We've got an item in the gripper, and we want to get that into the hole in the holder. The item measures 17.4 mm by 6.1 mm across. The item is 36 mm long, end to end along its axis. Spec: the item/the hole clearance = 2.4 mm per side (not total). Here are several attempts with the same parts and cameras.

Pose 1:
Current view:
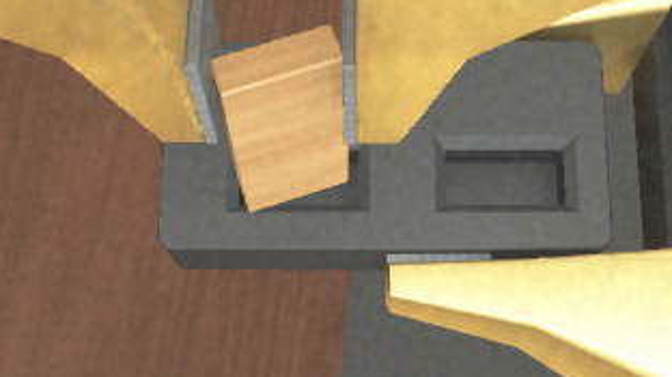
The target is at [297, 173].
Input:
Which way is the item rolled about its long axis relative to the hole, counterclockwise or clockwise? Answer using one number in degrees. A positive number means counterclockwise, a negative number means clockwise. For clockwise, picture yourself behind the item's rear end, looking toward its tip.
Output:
20

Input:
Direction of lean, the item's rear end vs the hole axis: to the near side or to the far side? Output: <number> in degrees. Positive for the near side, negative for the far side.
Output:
-7
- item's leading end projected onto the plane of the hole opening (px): [298, 204]
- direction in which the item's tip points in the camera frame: [-0.01, 0.34, 0.94]

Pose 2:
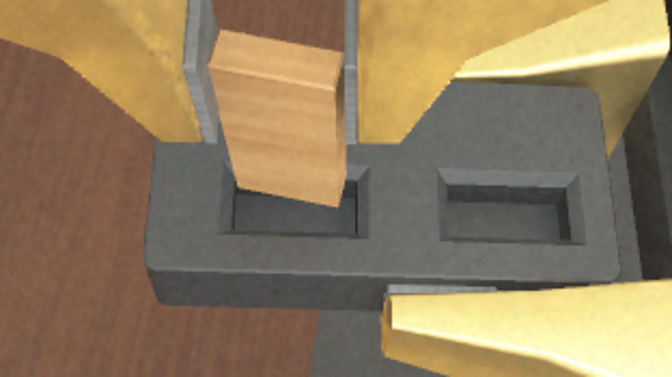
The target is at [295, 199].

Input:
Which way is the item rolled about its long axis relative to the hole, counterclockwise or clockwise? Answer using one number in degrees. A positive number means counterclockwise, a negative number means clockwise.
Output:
-12

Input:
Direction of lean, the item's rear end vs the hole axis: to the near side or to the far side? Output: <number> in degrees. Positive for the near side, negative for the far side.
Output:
4
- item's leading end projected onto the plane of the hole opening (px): [292, 199]
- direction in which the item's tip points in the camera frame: [-0.01, 0.34, 0.94]

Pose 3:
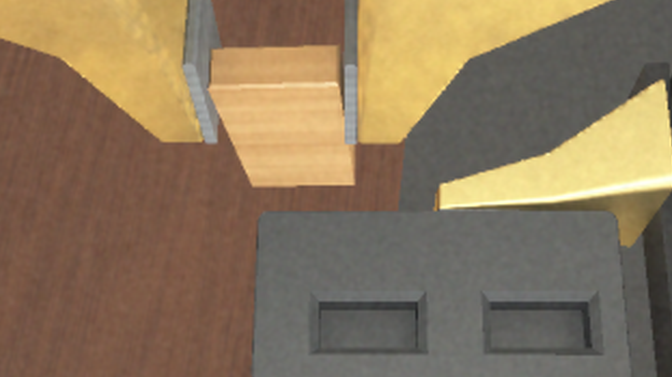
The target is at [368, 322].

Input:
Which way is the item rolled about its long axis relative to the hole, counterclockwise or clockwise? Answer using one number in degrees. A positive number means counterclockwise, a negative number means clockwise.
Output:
0

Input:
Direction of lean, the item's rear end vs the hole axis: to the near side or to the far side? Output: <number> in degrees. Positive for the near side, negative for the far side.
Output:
4
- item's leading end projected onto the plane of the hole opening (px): [319, 271]
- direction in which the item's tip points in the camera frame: [0.06, 0.25, 0.97]

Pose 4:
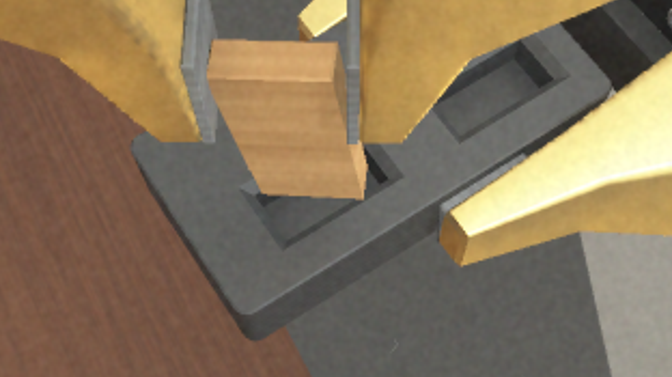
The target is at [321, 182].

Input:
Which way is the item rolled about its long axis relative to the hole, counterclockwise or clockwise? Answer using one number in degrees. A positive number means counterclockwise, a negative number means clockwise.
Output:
-40
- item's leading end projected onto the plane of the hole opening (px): [316, 202]
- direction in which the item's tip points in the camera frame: [0.12, 0.34, 0.93]

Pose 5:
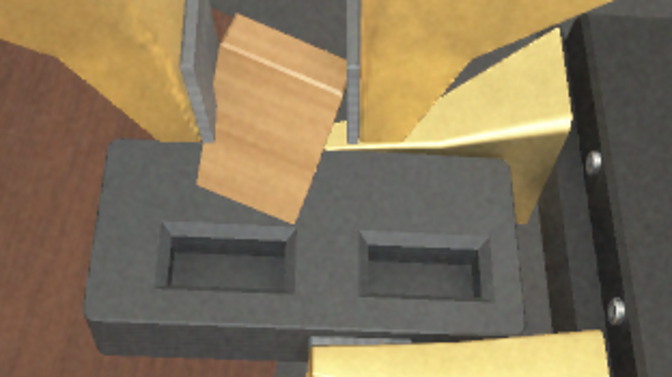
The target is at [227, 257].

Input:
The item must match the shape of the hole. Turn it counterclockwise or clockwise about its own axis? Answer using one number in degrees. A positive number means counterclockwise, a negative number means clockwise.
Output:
18

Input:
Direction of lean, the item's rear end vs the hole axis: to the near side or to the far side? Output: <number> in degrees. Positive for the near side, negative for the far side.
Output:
3
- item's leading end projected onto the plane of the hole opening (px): [252, 260]
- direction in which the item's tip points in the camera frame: [-0.24, 0.41, 0.88]

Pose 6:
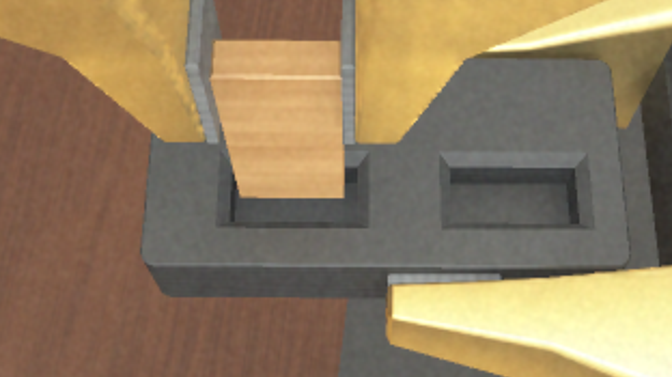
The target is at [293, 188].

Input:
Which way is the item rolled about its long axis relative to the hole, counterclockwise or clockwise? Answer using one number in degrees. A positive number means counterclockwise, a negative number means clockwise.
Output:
0

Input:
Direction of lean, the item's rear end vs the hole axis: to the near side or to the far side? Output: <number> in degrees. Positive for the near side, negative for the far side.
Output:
0
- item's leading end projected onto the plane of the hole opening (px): [293, 188]
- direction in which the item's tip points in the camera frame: [-0.01, 0.34, 0.94]

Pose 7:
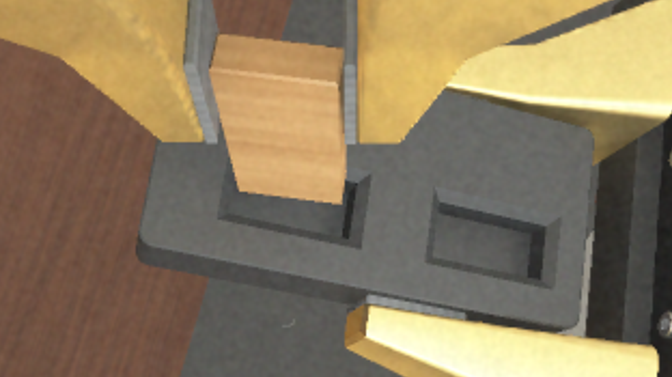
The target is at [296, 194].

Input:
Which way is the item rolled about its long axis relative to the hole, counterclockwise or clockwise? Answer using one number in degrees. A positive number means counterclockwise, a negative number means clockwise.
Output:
-1

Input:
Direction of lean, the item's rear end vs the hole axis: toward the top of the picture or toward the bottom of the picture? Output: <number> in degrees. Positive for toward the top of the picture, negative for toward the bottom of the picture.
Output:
9
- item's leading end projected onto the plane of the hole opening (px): [285, 193]
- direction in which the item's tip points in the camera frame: [-0.01, 0.34, 0.94]

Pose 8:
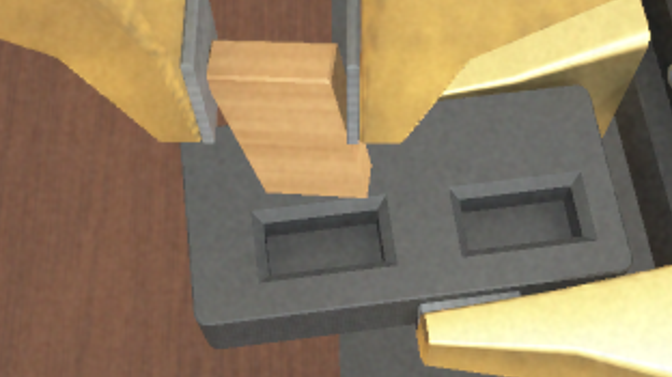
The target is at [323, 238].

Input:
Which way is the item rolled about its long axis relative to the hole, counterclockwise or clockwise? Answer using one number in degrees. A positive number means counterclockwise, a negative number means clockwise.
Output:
-15

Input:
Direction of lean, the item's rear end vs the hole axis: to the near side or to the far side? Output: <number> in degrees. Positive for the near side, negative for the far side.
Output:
0
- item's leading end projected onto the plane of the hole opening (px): [322, 226]
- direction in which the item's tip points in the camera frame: [0.14, 0.33, 0.93]
